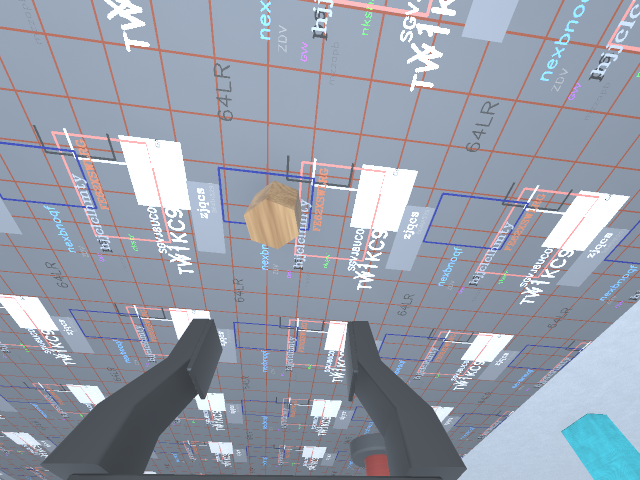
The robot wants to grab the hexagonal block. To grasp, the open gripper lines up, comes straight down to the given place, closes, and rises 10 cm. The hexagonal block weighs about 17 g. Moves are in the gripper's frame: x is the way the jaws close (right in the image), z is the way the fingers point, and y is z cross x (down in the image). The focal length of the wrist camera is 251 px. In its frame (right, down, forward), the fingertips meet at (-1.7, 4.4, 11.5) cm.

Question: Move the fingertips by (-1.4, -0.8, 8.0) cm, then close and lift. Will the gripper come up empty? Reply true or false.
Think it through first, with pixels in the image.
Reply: Open fingertips: (235, 231) and (317, 232)
Their height above the table: 1.9 cm
Way in: clear.
The fingers overlap it by 1.4 cm from their tips.
Width at the pads: 3.2 cm
Once gripped, the pads press on it head-on.
Weight: about 17 g
Center of mass: (275, 213), 1.0 cm horizontally from the middle of where it's gripped
The pads can hold that.
Answer: false

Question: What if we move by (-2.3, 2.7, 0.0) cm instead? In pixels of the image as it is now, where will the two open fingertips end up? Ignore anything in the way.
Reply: (183, 367) and (296, 369)
